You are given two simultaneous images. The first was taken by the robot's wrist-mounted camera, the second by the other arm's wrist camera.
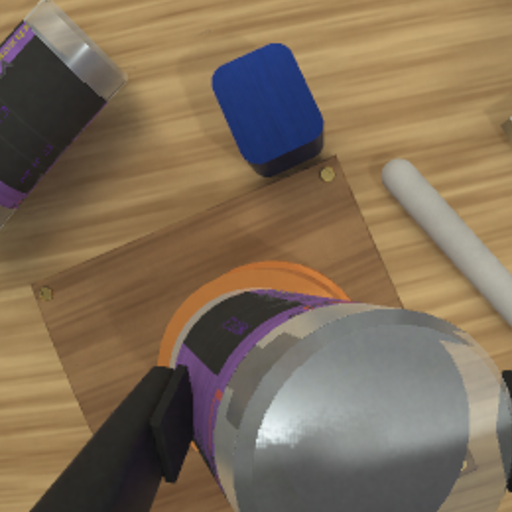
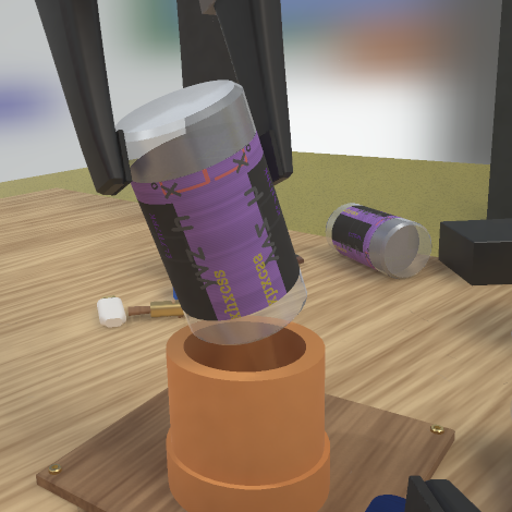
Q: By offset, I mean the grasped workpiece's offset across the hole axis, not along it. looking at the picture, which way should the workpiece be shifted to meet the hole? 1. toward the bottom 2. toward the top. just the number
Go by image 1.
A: 1
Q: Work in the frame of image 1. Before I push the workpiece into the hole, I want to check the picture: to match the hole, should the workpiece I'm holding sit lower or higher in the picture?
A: lower
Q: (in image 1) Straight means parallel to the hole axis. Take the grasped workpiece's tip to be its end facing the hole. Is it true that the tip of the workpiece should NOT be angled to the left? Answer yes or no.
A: yes
